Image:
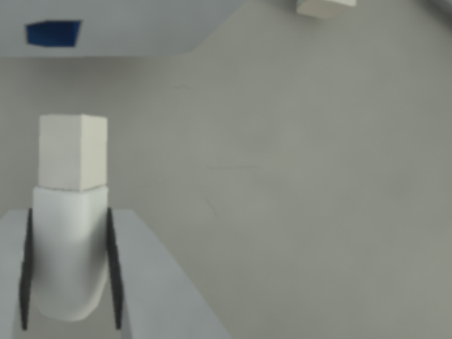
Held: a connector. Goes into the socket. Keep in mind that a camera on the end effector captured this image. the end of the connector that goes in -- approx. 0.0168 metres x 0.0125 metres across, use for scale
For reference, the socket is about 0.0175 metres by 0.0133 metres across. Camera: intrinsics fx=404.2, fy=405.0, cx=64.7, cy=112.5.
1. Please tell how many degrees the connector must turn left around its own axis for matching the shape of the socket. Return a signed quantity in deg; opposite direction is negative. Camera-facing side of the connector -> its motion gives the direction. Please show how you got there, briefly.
Across its tip, its midline runs from [51, 116] to [95, 116]
Matched to the socket, that would run from [48, 115] to [96, 116]
So it's rolled about 30° left
=> -30

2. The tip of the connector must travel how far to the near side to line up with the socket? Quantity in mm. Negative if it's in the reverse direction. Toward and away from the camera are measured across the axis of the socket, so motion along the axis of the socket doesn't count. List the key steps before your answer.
Tip at [72, 116], socket at [52, 34]
Gap along the axis ≈ 21.4 mm
Pushed straight in, it lands at [70, 37]
Its miss has a component of 3.2 px to the far side
Scale that way ≈ 1.47 px/mm
Offset = 3.2 / 1.47 = 2.2 mm
=> 2.2

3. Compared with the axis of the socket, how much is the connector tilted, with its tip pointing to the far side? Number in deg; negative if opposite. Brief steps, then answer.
If it were straight, the connector would be seen about 79° from end-on
It's seen about 87° from end-on
Its back end leans 87 - 79 = 8° to the far side, so its tip points to the near side
=> -8

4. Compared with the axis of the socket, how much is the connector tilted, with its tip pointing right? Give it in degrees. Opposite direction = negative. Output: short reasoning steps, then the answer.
Tip at [72, 116]
30 mm back along its center line: [70, 235]
If it were straight, that would be at [76, 238]
The difference has a component of 5.5 px left
At about 4.05 px/mm, that's 5.5 / 4.05 = 1.4 mm
Its back end leans asin(1.4 / 30) = 3° that way, so its tip points right
=> 3

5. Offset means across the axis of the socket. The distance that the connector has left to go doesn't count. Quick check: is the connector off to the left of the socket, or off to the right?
It's off to the right.

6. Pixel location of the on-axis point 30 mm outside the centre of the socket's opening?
[54, 149]

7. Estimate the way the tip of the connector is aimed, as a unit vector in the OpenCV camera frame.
[0.02, -1.00, 0.05]
